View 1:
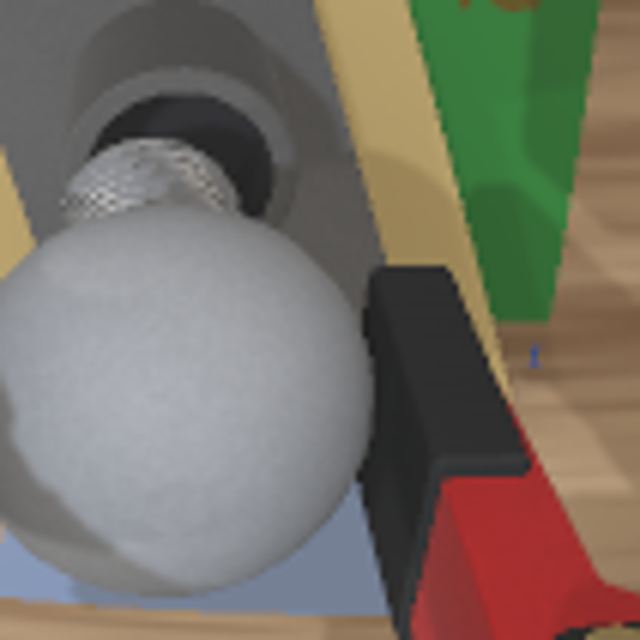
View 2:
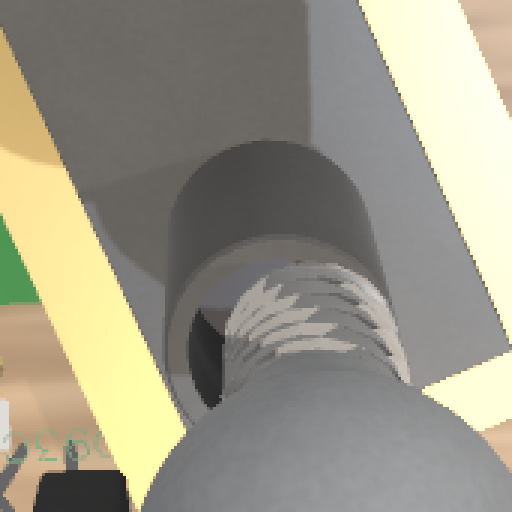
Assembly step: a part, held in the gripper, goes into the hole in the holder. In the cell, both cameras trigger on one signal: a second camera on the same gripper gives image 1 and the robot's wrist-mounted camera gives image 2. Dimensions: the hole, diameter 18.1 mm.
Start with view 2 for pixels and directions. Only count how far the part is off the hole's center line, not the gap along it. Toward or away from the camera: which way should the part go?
Away from the camera
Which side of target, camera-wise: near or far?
Near.
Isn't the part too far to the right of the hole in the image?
Yes
